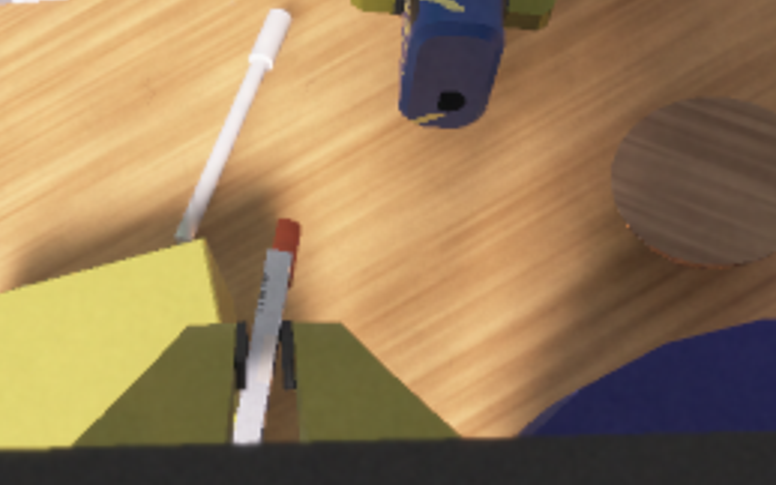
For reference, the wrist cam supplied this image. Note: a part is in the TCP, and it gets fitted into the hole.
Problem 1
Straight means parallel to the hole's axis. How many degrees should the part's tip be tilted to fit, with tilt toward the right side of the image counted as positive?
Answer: -5.1°
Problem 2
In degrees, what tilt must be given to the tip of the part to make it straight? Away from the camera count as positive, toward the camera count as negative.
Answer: +4.6°
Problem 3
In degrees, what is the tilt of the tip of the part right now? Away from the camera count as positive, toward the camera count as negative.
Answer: -4.6°
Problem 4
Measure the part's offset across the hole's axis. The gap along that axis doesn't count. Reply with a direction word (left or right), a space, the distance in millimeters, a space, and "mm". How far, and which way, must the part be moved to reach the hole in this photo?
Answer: right 23.8 mm
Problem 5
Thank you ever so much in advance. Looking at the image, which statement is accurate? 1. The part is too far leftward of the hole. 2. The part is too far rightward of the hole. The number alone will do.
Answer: 1
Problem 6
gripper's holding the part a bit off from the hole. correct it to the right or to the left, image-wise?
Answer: to the right
